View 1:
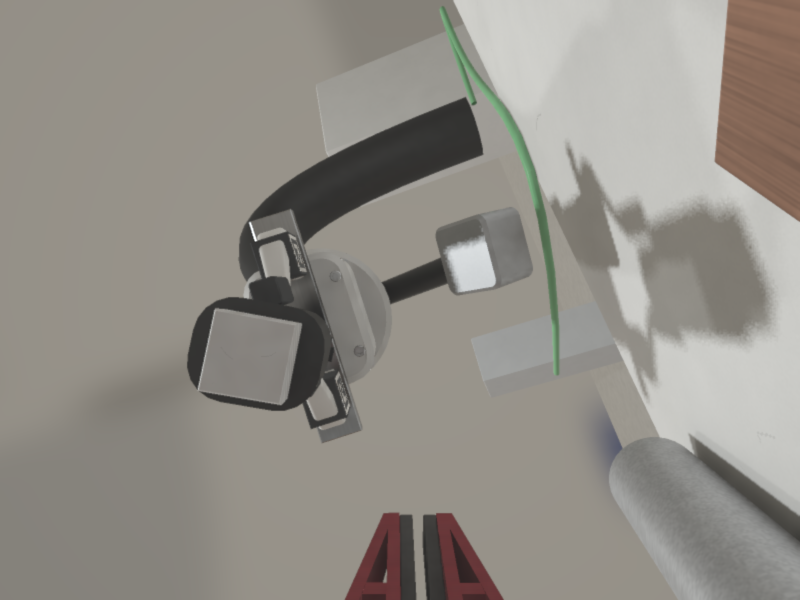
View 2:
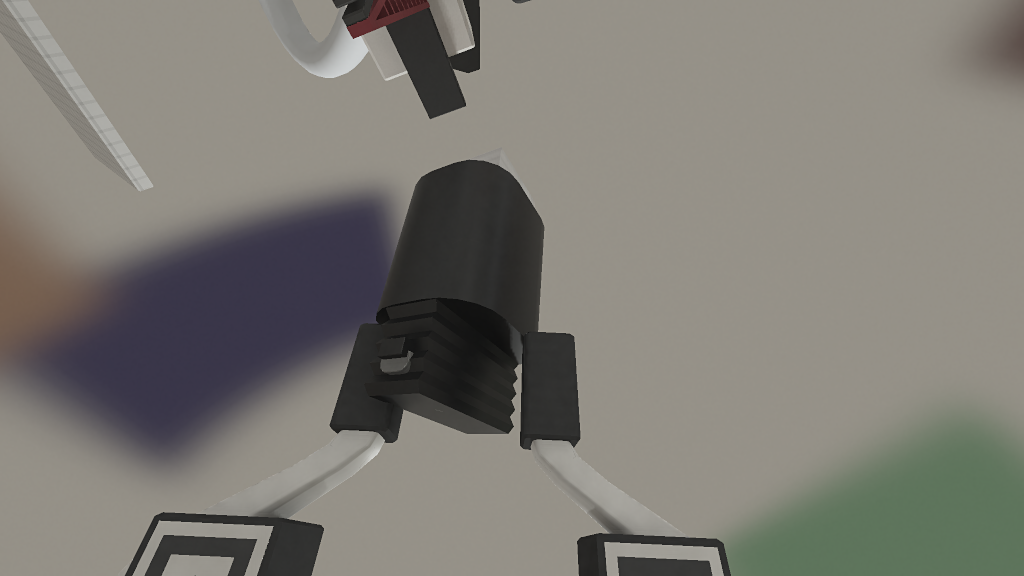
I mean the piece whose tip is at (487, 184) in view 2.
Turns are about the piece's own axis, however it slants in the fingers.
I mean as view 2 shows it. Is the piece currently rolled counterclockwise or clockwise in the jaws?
counterclockwise

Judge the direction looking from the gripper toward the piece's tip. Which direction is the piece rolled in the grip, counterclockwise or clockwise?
counterclockwise
